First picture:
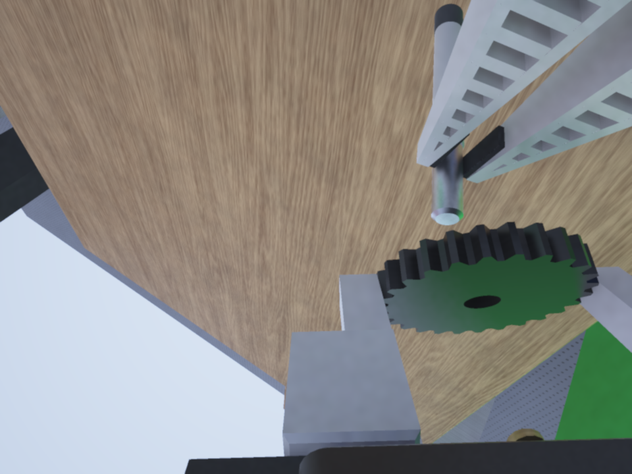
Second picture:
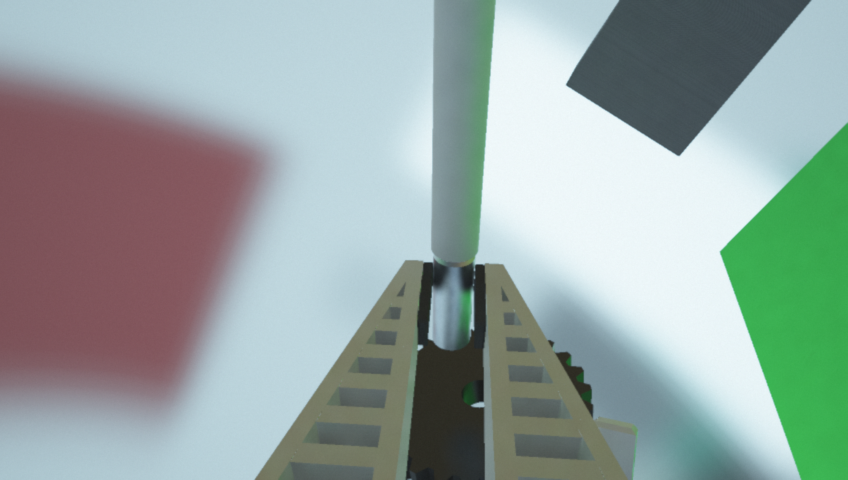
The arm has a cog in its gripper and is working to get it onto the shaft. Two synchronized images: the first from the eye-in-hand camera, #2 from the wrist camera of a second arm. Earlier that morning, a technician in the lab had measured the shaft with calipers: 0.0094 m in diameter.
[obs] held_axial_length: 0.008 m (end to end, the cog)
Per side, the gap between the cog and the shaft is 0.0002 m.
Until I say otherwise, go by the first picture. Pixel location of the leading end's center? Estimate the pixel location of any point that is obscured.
(476, 274)

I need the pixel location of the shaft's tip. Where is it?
(447, 219)

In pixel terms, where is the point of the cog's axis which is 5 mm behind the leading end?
(479, 290)

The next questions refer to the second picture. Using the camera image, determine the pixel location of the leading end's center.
(479, 393)

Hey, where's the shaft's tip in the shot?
(450, 340)

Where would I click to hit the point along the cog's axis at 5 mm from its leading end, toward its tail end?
(481, 406)

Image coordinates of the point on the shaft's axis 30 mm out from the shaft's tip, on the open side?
(447, 417)

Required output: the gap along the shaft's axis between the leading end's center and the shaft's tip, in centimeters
1.66

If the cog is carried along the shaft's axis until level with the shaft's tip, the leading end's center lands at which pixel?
(483, 347)

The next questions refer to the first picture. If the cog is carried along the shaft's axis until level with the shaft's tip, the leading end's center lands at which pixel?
(474, 223)

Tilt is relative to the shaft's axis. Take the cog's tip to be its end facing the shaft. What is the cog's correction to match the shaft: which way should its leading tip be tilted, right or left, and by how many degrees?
Right, 9 degrees

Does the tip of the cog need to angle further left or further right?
Further right

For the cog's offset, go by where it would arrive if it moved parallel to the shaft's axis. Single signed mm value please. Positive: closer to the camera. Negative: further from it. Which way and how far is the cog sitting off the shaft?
-2.8

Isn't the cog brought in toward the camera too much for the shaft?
No

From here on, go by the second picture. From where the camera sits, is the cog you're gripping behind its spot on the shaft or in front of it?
In front
